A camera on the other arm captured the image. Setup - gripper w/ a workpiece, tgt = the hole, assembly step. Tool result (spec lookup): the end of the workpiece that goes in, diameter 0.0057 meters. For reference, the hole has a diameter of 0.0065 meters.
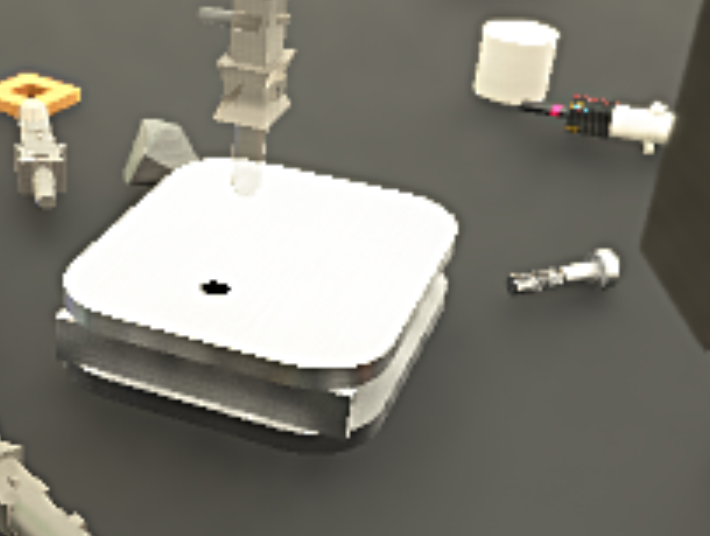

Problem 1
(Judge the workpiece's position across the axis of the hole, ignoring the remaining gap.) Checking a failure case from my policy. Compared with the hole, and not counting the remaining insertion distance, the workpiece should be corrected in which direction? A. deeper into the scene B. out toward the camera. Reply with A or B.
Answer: A

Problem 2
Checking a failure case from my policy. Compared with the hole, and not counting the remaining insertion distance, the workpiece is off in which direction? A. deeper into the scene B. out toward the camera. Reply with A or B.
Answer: B

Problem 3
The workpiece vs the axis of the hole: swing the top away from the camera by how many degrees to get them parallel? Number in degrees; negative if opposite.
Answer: 0

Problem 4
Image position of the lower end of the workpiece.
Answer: (245, 193)

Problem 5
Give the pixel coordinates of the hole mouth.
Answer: (215, 288)

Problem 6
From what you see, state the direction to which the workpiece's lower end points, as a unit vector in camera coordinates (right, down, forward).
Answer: [-0.03, 0.85, 0.52]

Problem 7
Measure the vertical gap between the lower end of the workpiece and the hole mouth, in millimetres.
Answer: 35 mm

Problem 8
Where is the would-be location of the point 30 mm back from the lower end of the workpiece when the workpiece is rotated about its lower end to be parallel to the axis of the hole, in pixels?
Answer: (258, 32)

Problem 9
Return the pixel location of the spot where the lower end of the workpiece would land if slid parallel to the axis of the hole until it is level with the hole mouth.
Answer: (233, 353)
